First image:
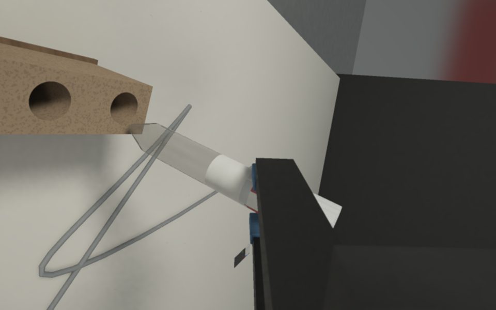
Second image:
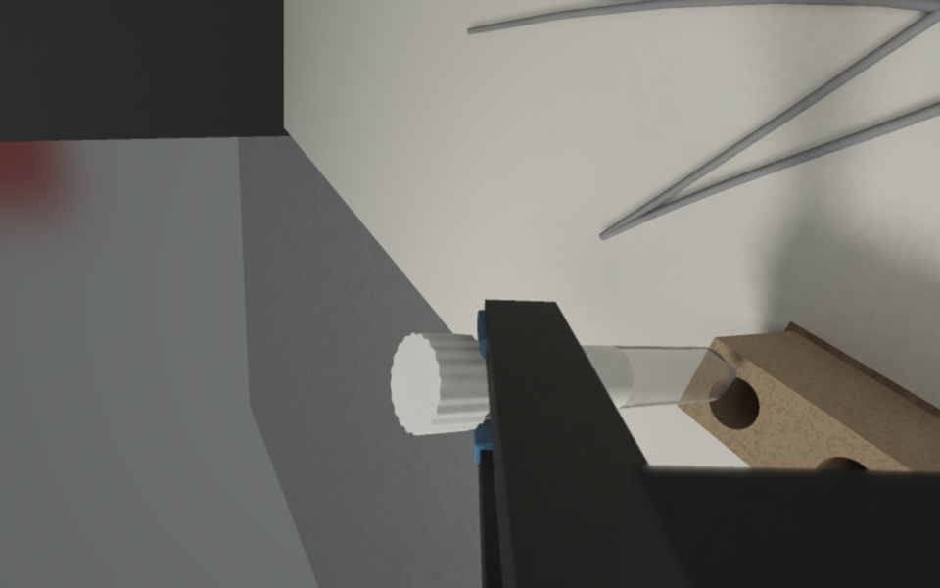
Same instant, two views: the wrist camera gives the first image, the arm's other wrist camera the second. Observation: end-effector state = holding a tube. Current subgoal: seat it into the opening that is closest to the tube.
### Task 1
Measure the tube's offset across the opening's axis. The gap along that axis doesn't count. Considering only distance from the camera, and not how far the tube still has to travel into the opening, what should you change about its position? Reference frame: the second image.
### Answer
Move it farther from the camera
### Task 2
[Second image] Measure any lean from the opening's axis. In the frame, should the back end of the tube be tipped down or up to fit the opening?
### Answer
down
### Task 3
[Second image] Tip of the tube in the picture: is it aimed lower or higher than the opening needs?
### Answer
lower
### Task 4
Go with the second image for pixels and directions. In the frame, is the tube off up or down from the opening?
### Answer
up
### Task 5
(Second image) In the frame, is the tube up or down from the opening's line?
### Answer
It's up from the line in the frame.
